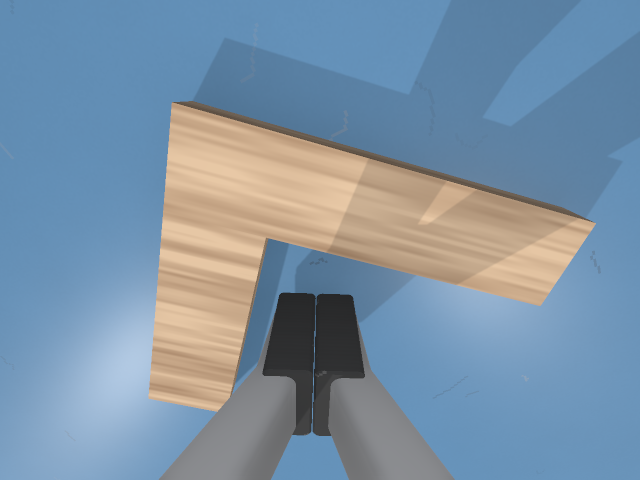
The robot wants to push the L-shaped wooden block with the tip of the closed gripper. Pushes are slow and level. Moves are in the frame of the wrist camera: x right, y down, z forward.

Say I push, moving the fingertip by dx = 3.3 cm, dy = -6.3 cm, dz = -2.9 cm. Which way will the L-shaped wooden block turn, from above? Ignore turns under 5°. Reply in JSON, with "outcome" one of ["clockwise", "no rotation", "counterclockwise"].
{"outcome": "counterclockwise"}
